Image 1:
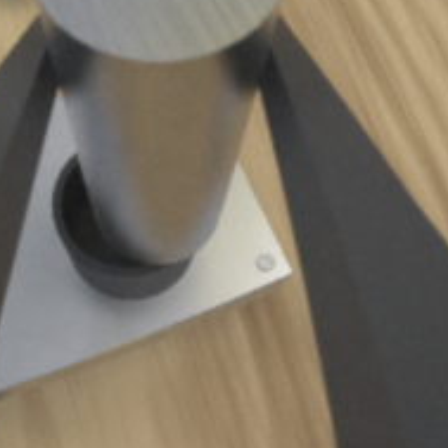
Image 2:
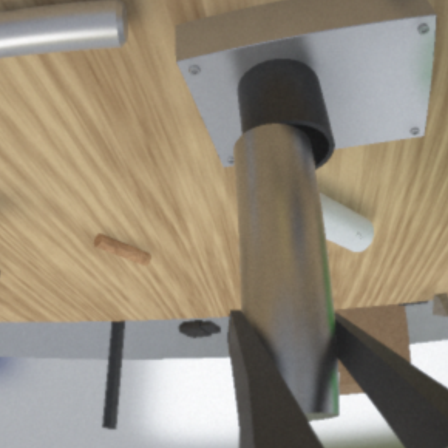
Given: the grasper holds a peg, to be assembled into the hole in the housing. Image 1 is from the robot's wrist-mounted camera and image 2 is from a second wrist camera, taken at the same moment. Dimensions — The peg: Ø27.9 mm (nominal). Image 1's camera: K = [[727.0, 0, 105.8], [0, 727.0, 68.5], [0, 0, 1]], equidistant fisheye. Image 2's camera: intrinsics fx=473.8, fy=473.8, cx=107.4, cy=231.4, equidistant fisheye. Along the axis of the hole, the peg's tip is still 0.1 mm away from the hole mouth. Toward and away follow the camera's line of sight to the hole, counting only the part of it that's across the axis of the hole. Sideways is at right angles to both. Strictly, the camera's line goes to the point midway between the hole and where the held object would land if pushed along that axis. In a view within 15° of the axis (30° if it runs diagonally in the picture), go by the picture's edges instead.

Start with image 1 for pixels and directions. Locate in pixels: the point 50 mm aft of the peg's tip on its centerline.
(158, 106)

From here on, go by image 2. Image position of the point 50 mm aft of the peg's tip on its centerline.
(285, 283)

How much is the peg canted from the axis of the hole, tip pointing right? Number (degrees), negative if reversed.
0

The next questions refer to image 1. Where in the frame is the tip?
(157, 202)

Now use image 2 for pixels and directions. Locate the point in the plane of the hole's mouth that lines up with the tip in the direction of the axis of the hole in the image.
(272, 149)

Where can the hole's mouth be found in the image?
(289, 151)

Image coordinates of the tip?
(272, 149)

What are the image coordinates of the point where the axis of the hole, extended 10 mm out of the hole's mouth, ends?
(293, 174)

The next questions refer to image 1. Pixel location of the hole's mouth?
(127, 202)

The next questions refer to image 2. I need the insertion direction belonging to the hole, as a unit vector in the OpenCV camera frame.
[0.09, -0.88, 0.46]

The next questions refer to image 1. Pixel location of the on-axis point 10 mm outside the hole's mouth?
(125, 187)

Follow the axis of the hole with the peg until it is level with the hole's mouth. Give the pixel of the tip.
(157, 202)

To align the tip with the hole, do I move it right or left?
left

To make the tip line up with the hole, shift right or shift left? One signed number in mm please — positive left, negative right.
+7
